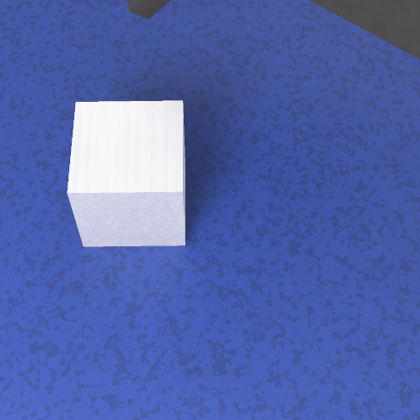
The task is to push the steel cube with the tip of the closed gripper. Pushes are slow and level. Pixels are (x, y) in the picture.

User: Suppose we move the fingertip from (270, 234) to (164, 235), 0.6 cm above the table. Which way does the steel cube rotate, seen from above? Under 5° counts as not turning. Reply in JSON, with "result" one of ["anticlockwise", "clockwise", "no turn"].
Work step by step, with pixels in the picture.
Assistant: In the picture, it goes mostly left.
The center of mass is at (131, 175). Projected to the push's height, it's at (135, 196).
The push's line passes below the center of mass.
Pushing left, below the center of mass, turns it clockwise.
Answer: {"result": "clockwise"}
